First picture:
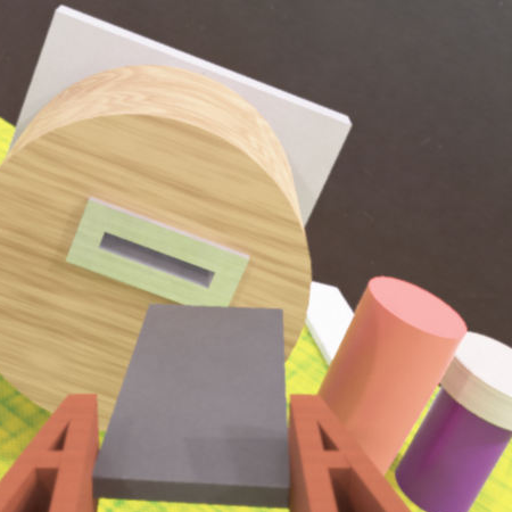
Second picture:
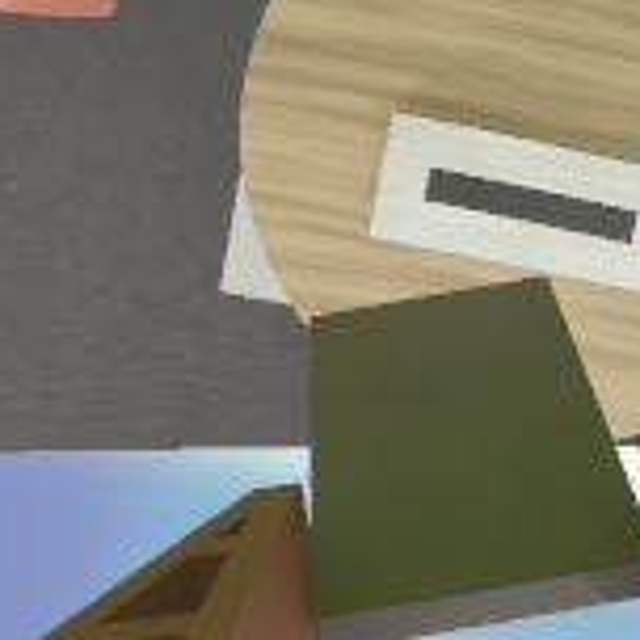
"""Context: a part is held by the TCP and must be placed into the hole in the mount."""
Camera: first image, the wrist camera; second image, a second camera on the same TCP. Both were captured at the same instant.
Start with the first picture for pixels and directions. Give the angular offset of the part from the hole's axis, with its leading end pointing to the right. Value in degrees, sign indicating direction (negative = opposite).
3.4
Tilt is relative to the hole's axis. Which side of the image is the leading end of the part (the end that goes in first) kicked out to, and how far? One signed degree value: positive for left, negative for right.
-3.4°
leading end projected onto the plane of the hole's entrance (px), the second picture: (428,242)
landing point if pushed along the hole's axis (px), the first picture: (216,250)
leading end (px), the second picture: (430,309)
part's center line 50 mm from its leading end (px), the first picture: (196,444)
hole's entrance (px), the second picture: (532,205)
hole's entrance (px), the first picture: (156,260)
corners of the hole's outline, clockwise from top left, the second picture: (430,166), (639,211), (630,244), (423,200)
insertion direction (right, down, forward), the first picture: [0.03, -0.30, 0.95]
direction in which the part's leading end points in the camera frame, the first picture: [0.08, -0.20, 0.98]
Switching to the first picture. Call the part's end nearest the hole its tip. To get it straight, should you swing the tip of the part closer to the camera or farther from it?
closer
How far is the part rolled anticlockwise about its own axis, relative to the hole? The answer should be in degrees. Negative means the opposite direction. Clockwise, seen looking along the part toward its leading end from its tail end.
21.2
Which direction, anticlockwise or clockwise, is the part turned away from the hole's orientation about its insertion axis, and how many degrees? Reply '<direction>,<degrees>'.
anticlockwise,21.2
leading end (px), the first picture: (215,314)
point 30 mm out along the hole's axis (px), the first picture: (146,322)
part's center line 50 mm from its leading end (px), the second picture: (474,527)
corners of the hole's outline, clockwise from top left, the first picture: (104,231), (215,272), (208,288), (98,248)
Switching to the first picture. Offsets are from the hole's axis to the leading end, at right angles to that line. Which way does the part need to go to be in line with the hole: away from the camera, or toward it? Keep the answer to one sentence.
It needs to go away from the camera.
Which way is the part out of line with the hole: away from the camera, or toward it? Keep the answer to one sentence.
It is out of line toward the camera.
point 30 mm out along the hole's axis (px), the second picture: (550,263)
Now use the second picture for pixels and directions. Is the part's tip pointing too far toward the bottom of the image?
No
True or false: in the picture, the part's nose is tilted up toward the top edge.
True
